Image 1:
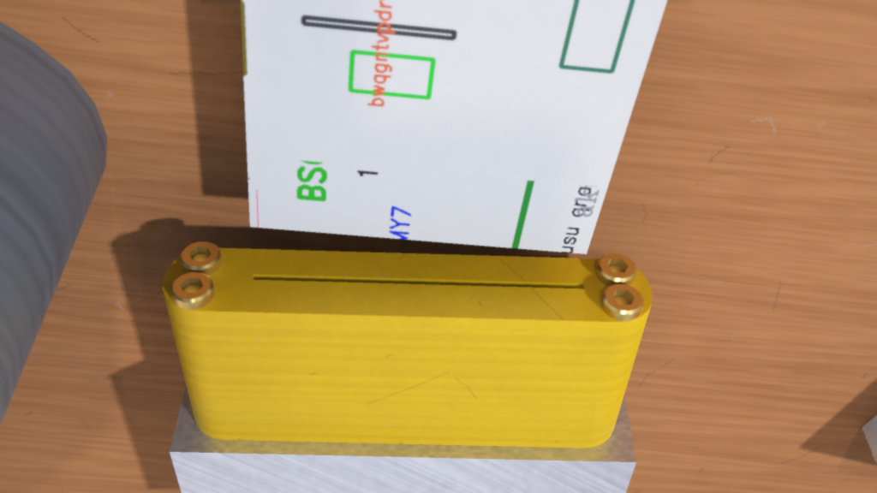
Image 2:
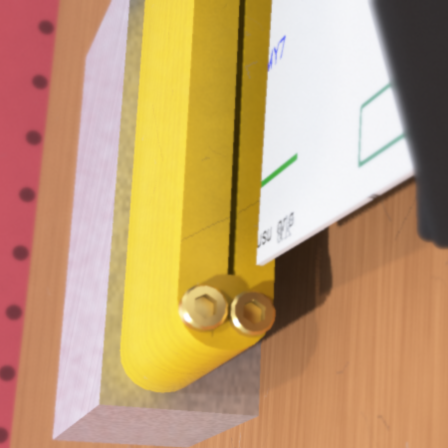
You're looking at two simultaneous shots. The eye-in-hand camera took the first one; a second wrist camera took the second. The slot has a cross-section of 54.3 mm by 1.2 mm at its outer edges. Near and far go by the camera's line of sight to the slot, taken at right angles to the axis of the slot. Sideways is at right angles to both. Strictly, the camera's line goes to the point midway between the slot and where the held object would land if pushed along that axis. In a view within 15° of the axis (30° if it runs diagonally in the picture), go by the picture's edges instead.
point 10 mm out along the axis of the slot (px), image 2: (260, 75)
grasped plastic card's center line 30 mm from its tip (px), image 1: (442, 83)
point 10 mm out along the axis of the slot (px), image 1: (420, 237)
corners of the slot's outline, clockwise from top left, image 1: (260, 274), (576, 283), (577, 288), (259, 279)
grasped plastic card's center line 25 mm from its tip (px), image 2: (336, 17)
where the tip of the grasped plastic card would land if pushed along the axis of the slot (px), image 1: (419, 271)
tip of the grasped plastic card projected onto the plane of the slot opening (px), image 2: (253, 106)
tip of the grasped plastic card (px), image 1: (420, 239)

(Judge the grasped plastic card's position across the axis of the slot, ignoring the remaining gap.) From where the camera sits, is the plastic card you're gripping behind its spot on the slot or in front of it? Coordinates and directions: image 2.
Behind

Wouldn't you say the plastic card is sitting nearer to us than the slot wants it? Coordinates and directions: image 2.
No
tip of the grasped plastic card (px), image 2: (269, 86)
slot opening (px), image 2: (238, 103)

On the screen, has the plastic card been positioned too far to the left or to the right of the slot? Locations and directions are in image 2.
It has been positioned too far to the right.

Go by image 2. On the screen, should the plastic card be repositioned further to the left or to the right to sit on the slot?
It should be repositioned further to the left.
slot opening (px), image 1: (419, 281)

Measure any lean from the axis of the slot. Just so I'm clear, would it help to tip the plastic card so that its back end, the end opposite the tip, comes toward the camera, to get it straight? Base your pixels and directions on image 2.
No

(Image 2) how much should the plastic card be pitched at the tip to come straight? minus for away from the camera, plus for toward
+3.5°

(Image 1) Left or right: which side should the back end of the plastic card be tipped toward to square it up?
Left

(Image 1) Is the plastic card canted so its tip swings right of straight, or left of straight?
Left

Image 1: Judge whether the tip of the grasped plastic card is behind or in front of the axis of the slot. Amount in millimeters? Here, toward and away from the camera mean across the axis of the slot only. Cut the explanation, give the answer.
behind, 2 mm

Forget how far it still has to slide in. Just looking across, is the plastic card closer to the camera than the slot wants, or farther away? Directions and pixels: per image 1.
farther away
